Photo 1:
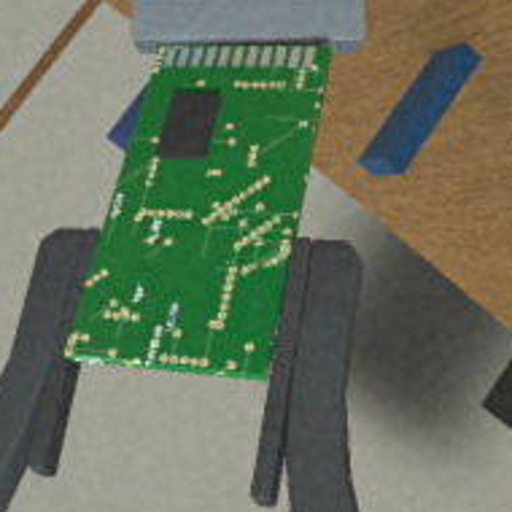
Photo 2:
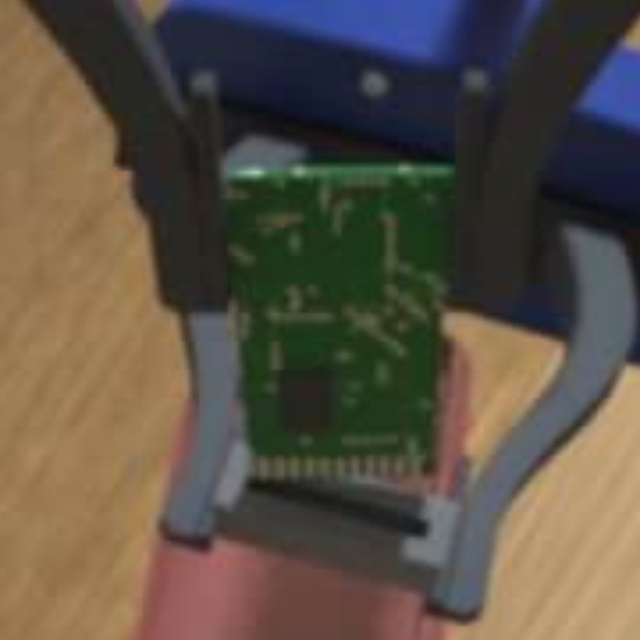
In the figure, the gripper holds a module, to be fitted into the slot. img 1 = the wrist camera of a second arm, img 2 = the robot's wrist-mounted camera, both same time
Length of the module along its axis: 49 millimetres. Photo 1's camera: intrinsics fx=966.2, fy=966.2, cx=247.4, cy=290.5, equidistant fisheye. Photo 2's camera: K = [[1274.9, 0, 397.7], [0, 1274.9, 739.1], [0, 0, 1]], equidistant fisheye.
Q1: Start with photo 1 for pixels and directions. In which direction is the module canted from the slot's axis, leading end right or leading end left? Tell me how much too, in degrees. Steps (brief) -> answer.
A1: Leading end at (244, 48)
30 mm back along its center line: (197, 230)
If it were straight, that would be at (244, 263)
The difference has a component of 44.9 px left
At about 7.69 px/mm, that's 44.9 / 7.69 = 5.8 mm
Its tail end leans asin(5.8 / 30) = 11° that way, so its leading end points right
So: right, 11 deg
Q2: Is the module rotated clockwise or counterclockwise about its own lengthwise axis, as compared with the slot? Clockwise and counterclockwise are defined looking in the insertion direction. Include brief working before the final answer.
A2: Across its leading end, its midline runs from (162, 48) to (331, 49)
Matched to the slot, that would run from (158, 33) to (332, 64)
So it's rolled about 15° counterclockwise
So: counterclockwise
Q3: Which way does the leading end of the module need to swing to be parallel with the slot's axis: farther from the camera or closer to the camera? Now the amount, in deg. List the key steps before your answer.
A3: If it were straight, the module would be seen about 77° from end-on
It's seen about 50° from end-on
Its tail end leans 77 - 50 = 27° closer to the camera, so its leading end points farther from the camera
So: closer, 27 deg
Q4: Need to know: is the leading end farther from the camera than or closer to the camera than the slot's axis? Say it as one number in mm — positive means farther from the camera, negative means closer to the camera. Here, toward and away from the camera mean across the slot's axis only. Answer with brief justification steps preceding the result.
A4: Photo 1: leading end at (244, 48), slot at (247, 46)
Photo 2: leading end at (342, 474), slot at (337, 504)
Let g be the gap along the axis, d the offset away from photo 1's camera, and s the offset to the right in photo 1
s ≈ -0.4 mm
In photo 1 it looks 0.3 mm out along the axis: 0.97 g + 0.23 d = 0.3
In photo 2 it looks 4.2 mm out along the axis: 0.23 g - 0.97 d - 0.05 s = 4.2
Solving: g = 1.3 mm, d = -4.0 mm
So: -4.0
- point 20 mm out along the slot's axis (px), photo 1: (247, 184)
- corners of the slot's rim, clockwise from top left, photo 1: (157, 45), (338, 45), (336, 49), (158, 49)
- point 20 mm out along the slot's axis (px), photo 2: (345, 467)
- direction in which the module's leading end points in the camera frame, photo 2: [-0.02, 0.52, 0.85]
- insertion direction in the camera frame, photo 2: [-0.10, 0.04, 0.99]
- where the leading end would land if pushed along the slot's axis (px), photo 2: (342, 476)
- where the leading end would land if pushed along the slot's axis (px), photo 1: (244, 40)
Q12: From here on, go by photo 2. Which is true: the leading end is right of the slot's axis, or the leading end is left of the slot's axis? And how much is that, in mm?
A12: right, 0.7 mm
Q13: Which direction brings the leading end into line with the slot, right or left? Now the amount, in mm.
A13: left, 0.7 mm
